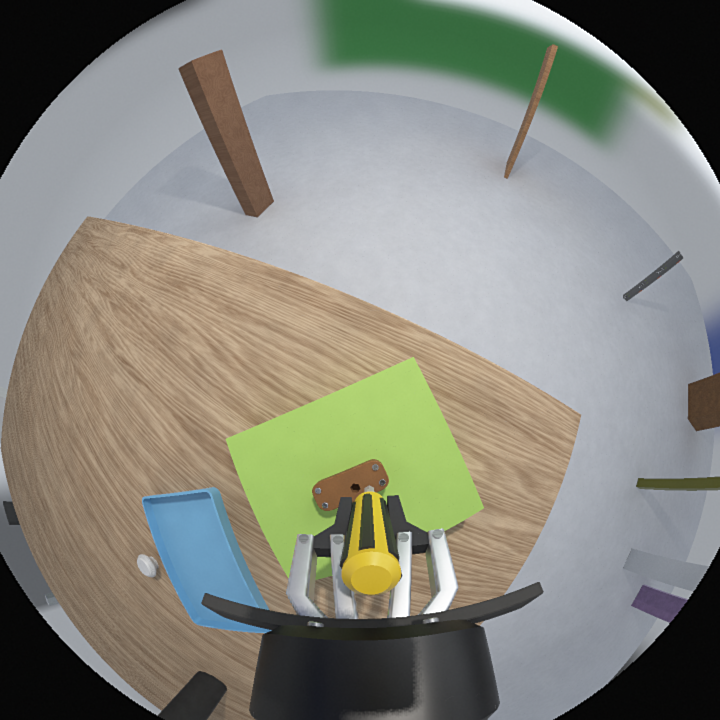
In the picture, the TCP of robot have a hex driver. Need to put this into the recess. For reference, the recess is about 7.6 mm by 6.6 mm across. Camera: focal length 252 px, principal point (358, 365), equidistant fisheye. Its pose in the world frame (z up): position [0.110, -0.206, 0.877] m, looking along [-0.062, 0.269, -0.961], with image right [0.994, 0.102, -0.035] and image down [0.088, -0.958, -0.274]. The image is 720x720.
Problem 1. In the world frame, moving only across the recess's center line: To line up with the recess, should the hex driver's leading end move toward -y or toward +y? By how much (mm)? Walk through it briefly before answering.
Move to the right ≈ -9.8 mm, along [0.99, 0.10, 0.00]
Move toward the bottom of the picture ≈ 0.2 mm, along [0.10, -0.99, 0.00]
y: -9.8 × 0.1 + 0.2 × -0.99 = -1.2 mm
Answer: 1.2 mm -y
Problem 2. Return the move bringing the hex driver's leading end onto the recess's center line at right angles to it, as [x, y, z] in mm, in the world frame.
[-9.7, -1.2, 0.0]
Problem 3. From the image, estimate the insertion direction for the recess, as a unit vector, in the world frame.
[0.00, 0.00, -1.00]
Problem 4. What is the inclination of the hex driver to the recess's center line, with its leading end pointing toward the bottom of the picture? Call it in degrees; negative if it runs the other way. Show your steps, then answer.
Leading end at (369, 490)
50 mm back along its center line: (369, 516)
If it were straight, that would be at (369, 511)
The difference has a component of 4.5 px toward the bottom of the picture
At about 1.86 px/mm, that's 4.5 / 1.86 = 2.4 mm
Its tail end leans asin(2.4 / 50) = 3° that way, so its leading end points toward the top of the picture
Answer: -3
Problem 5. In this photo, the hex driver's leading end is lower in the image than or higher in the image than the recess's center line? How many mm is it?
0.2 mm higher
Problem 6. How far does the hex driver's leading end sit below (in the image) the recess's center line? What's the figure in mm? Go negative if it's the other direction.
-0.2
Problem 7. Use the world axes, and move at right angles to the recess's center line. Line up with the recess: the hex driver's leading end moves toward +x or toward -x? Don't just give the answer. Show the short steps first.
Move to the right ≈ -9.8 mm, along [0.99, 0.10, 0.00]
Move toward the bottom of the picture ≈ 0.2 mm, along [0.10, -0.99, 0.00]
x: -9.8 × 0.99 + 0.2 × 0.1 = -9.7 mm
Answer: -x
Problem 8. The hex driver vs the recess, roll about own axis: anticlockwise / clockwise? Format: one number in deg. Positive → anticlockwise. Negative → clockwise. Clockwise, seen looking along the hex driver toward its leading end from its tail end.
-22
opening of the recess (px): (355, 488)
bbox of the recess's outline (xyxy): [350, 483, 360, 492]
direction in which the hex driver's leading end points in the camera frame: [0.03, 0.23, 0.97]
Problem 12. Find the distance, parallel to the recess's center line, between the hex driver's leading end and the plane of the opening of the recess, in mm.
Unclear when looking along the axis: probably 2 to 22 mm. A look from the side would help.
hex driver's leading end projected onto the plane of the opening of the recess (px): (369, 487)
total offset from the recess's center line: 9.8 mm
